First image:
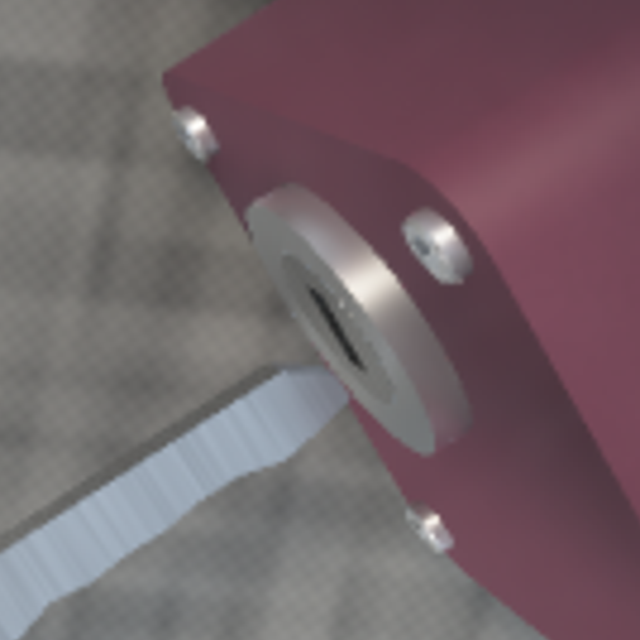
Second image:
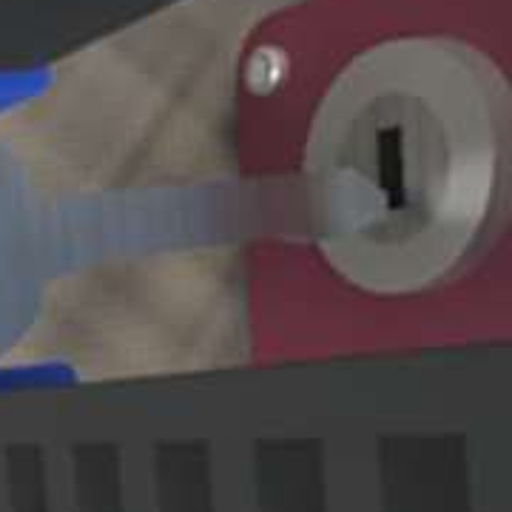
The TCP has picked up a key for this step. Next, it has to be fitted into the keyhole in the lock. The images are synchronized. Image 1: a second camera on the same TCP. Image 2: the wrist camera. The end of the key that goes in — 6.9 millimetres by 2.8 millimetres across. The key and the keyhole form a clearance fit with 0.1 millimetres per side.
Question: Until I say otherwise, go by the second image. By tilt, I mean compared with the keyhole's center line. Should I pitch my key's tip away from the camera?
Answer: No.
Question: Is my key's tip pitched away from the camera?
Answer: Yes.
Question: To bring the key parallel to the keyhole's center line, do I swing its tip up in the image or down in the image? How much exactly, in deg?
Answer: 0°
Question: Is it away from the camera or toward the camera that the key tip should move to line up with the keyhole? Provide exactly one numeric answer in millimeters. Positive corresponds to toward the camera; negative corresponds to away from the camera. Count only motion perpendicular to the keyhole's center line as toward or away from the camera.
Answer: -0.6
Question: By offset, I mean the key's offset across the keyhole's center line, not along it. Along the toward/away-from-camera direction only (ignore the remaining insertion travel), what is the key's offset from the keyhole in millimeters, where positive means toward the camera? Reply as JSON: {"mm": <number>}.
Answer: {"mm": 0.6}
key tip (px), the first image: (335, 381)
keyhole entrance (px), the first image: (337, 328)
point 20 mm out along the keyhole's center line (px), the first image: (95, 478)
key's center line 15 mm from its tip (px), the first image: (156, 496)
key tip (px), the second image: (374, 208)
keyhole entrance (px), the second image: (390, 169)
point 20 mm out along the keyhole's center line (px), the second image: (178, 188)
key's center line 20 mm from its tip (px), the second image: (164, 229)
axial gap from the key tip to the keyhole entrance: 2.1 mm
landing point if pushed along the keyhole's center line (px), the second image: (396, 206)
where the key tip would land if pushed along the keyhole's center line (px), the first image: (360, 366)
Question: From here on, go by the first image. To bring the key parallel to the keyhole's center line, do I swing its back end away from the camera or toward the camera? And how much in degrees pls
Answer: 1° away
